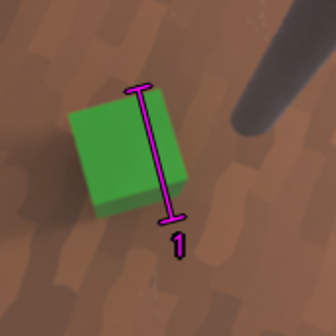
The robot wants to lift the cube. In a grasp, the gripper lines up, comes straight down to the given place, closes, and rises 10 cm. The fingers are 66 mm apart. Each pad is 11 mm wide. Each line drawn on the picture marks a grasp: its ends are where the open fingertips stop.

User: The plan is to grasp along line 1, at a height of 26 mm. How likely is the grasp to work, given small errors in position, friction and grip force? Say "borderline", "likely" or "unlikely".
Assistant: likely
